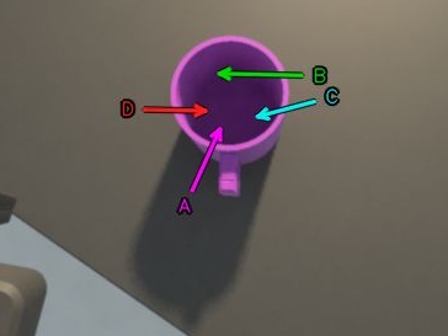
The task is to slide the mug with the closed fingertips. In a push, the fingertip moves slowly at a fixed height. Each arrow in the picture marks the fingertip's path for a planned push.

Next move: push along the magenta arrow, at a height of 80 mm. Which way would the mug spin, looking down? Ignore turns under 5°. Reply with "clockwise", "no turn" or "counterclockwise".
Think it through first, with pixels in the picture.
The push goes from (192, 190) to (219, 129).
In the picture, it goes mostly up.
The center of mass is at (233, 115). Projected to the push's height, it's at (230, 105).
The push's line passes through the center of mass.
Pushing up, through the center of mass, slides it with almost no turn.
Answer: no turn
